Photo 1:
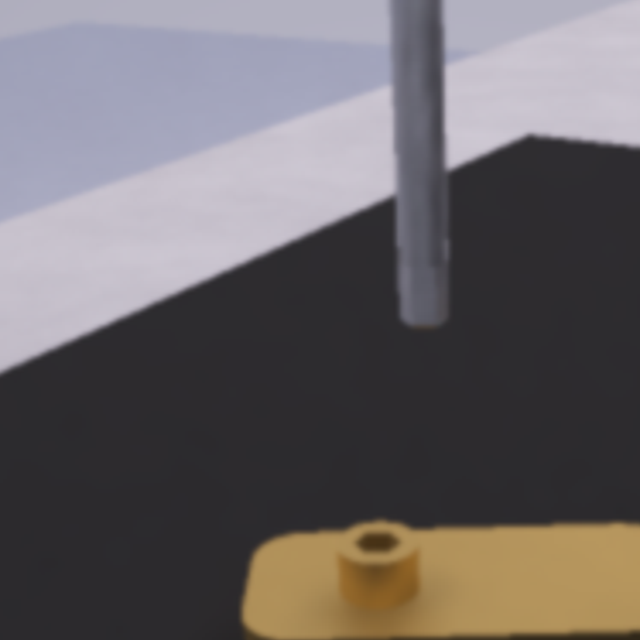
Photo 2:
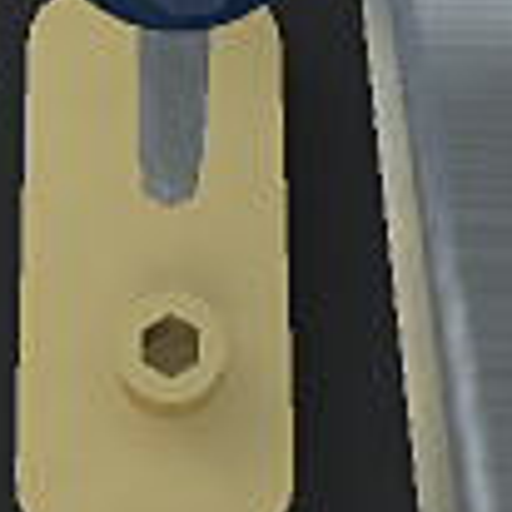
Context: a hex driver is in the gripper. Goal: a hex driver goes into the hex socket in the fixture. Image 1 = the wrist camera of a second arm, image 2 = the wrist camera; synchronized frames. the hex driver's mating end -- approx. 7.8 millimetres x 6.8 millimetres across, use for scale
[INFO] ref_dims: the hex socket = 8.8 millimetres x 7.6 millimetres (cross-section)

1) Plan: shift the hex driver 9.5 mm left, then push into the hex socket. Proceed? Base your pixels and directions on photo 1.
No. Turn the hex driver 2° counterclockwise, as seen from its rear end. Then make that move, and guide it straight in.
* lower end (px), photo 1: [424, 320]
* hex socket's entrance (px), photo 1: [377, 542]
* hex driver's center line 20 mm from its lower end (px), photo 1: [421, 196]
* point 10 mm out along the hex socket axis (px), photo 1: [375, 493]
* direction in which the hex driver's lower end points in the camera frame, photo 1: [0.03, 0.84, 0.54]
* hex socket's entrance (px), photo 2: [171, 346]
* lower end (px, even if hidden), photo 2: [169, 178]
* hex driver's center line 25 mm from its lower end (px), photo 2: [171, 106]
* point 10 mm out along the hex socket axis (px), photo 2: [171, 326]
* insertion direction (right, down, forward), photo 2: [-0.03, 0.51, 0.86]
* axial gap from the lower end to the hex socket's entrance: 40.9 mm
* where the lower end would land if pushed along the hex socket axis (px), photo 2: [166, 275]
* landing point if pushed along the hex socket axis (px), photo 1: [430, 539]
